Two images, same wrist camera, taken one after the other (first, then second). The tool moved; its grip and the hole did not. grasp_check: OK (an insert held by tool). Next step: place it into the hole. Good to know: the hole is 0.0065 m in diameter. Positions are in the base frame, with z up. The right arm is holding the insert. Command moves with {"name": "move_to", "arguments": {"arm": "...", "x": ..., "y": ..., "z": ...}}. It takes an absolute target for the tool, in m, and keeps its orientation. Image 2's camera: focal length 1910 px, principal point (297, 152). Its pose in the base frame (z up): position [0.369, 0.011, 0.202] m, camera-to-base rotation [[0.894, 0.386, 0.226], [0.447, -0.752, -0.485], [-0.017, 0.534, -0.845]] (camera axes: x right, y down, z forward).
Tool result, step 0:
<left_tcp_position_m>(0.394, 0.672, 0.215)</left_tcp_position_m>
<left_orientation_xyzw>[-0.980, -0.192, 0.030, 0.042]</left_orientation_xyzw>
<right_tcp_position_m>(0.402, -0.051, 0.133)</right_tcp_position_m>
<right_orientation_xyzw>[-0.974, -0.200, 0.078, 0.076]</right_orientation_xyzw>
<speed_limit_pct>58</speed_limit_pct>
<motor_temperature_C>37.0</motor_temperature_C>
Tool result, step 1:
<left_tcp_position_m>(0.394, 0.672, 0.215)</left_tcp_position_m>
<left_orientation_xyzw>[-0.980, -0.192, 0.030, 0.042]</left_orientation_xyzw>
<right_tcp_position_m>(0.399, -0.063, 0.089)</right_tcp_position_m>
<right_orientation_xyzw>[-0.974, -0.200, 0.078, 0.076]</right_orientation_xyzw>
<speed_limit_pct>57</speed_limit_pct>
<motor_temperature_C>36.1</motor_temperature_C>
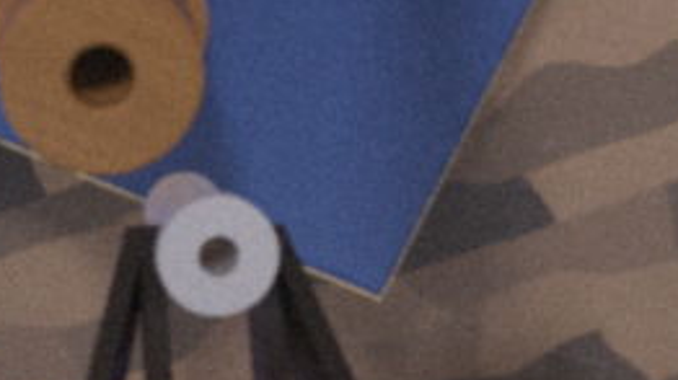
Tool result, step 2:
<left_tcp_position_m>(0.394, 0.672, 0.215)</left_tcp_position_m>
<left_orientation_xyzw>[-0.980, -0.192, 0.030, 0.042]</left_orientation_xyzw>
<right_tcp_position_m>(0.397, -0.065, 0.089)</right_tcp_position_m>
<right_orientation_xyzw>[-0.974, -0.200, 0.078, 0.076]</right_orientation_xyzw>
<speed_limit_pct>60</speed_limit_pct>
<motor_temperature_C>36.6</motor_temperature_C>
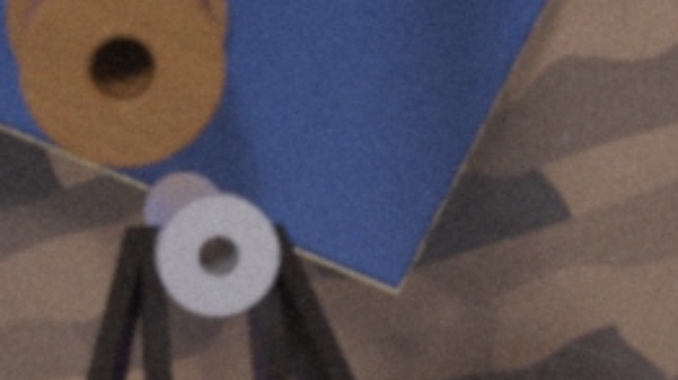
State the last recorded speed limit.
60%
